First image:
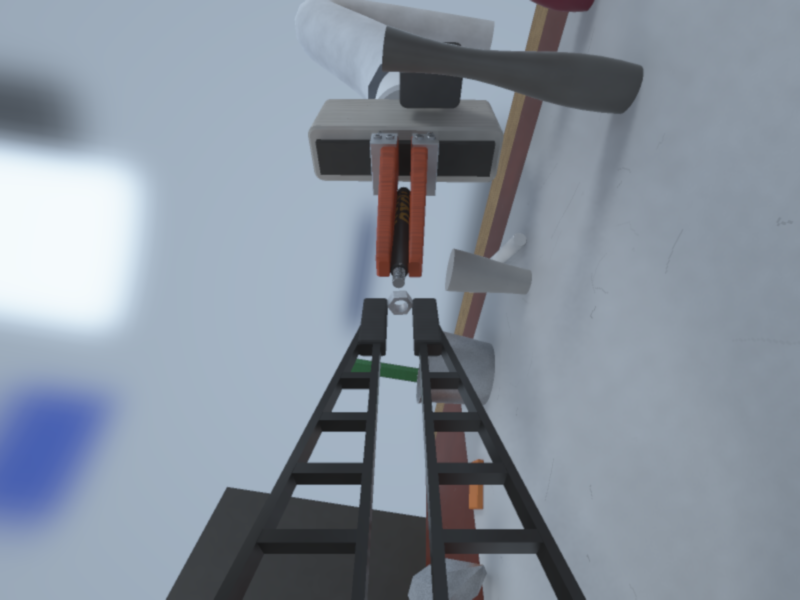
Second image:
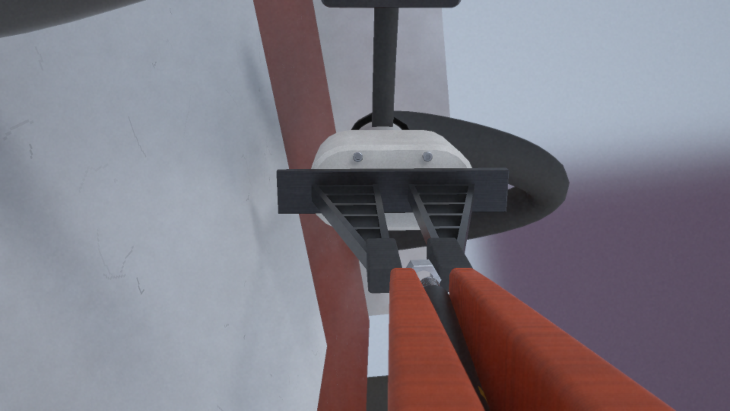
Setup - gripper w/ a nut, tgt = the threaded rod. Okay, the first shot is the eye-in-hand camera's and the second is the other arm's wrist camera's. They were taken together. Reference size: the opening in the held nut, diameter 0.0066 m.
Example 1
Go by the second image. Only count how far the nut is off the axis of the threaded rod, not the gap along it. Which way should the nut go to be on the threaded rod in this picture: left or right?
right

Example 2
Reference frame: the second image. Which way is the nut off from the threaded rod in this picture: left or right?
left

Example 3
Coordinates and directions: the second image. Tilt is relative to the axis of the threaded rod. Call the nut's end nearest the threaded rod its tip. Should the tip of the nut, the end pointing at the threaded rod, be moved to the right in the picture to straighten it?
No

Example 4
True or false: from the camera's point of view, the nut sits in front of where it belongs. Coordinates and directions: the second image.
False

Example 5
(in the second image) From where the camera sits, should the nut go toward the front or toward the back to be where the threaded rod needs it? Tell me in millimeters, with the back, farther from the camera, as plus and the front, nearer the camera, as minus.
-2 mm

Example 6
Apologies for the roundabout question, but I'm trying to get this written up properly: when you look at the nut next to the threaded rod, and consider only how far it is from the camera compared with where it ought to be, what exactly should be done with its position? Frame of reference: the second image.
Move it closer to the camera
